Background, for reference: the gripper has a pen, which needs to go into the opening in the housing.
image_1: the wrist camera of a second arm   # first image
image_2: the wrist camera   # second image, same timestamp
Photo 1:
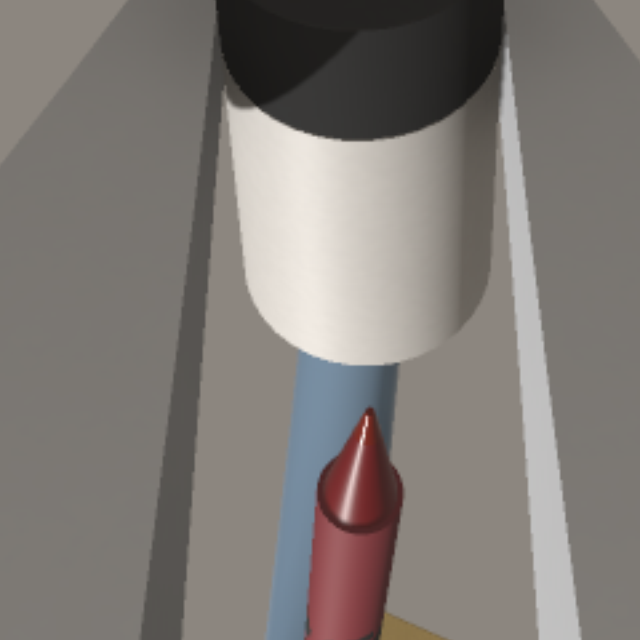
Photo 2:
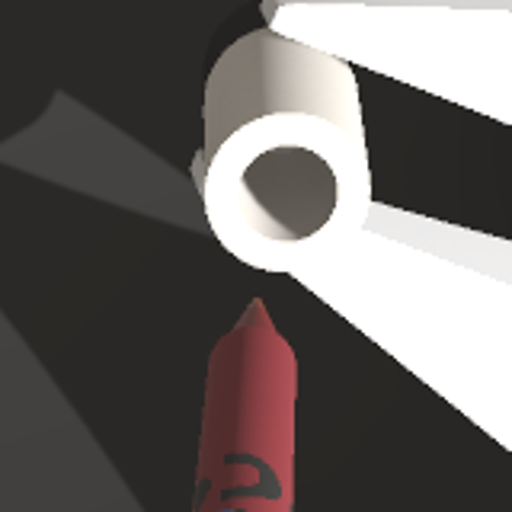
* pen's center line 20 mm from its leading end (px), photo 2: [250, 391]
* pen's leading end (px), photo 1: [370, 411]
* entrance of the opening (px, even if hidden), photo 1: [367, 256]
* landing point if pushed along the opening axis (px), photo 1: [363, 205]
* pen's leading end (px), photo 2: [256, 302]
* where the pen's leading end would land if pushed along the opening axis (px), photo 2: [250, 176]
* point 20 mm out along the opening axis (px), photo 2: [294, 286]
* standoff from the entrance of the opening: 2.7 cm
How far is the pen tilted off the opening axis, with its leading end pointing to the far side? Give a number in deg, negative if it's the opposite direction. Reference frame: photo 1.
-5
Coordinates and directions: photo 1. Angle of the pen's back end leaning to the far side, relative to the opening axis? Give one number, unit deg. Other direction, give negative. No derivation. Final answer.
+5
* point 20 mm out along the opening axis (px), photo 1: [372, 414]
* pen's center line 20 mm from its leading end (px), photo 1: [357, 515]
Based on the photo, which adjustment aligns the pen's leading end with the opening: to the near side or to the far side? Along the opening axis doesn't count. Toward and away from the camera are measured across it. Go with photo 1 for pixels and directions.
near side
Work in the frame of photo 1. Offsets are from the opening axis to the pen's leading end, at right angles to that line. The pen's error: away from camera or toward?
Away from the camera.
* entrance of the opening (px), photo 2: [287, 194]
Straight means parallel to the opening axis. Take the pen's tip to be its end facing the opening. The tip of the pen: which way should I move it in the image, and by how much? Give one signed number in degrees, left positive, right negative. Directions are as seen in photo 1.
4°
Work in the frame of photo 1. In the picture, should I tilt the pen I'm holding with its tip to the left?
Yes
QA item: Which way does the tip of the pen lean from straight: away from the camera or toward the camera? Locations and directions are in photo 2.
The tip leans 6° away from the camera.
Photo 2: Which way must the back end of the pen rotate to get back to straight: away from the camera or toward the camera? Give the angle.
Away from the camera, 6°
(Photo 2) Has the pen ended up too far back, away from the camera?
No
